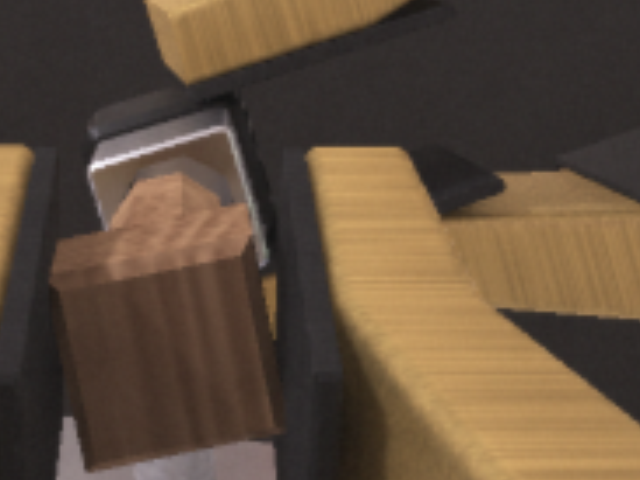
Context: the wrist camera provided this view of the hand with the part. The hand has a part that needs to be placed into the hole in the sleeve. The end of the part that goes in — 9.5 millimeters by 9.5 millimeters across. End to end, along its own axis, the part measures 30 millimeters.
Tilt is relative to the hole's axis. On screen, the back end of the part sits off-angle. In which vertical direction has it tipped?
Down
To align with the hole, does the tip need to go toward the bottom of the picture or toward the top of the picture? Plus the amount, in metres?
0.0018 m down
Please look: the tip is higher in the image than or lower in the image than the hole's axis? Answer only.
Higher
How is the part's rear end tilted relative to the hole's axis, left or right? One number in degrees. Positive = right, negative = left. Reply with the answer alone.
1
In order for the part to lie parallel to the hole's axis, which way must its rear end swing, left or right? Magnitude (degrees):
1° left
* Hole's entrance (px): [178, 216]
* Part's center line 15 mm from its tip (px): [168, 287]
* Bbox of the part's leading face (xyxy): [113, 174, 226, 283]
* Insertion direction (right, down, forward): [-0.04, -0.08, 1.00]
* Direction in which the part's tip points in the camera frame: [-0.06, -0.13, 0.99]
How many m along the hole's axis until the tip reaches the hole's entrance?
Can't tell exactly from nearly end-on: roughly 0.0010 to 0.0170 m. A side view would help.
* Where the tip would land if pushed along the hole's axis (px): [172, 197]
